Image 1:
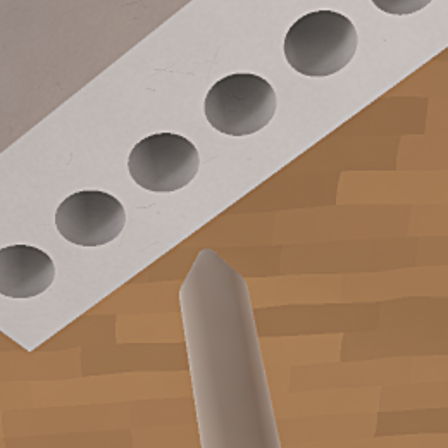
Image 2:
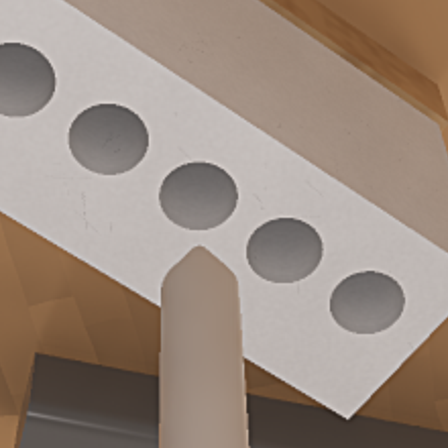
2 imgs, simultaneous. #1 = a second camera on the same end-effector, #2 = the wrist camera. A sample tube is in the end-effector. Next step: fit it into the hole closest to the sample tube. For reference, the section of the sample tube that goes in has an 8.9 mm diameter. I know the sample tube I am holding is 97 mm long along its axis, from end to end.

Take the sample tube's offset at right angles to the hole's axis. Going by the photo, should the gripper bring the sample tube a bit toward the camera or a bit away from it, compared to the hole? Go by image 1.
A bit toward the camera, 1 mm.
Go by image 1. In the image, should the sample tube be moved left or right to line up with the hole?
Left
